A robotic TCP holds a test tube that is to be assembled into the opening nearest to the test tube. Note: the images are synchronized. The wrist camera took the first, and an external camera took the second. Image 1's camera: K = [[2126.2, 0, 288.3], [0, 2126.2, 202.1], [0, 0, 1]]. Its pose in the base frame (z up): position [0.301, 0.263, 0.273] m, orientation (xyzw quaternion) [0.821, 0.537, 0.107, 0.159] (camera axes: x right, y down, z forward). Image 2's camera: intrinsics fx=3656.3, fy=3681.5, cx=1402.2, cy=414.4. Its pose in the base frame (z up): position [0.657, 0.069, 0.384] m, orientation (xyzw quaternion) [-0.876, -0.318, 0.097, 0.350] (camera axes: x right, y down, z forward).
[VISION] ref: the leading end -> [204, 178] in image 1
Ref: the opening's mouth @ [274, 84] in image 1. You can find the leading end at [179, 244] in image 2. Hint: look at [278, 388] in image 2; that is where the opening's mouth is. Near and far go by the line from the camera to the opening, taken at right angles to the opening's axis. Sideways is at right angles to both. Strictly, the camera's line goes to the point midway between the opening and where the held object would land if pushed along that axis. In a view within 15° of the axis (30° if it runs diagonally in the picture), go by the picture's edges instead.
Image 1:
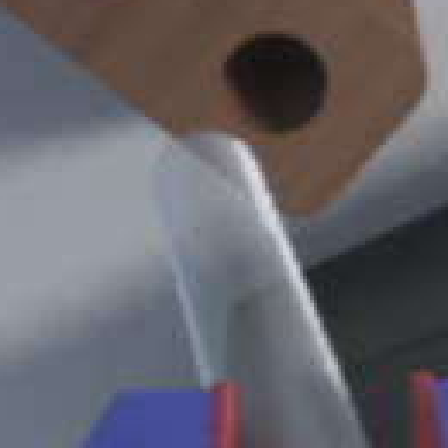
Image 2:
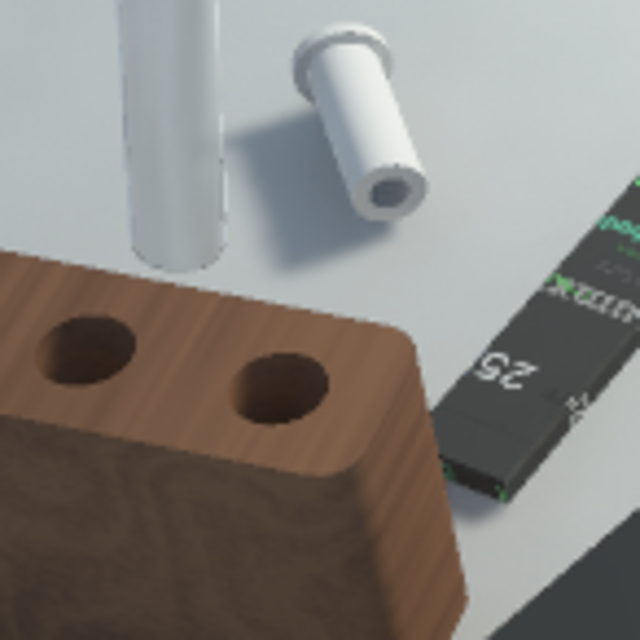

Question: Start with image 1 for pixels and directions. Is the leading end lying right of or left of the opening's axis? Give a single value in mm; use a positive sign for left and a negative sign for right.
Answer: 6.8
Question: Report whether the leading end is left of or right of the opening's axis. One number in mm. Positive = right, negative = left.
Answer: -6.8
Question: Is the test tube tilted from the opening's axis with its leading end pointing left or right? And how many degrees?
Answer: Left, 9 degrees
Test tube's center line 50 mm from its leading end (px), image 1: [282, 416]
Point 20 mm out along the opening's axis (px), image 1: [273, 147]
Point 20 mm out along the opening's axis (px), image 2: [249, 273]
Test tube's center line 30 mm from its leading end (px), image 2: [169, 43]
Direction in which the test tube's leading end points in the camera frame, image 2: [-0.19, 0.71, 0.68]
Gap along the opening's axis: 27.9 mm
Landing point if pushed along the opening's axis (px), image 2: [223, 408]
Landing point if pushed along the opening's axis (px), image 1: [212, 87]
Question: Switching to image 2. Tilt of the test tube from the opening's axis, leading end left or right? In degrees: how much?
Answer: Left, 9 degrees
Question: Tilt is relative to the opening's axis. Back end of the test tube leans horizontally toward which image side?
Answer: Right
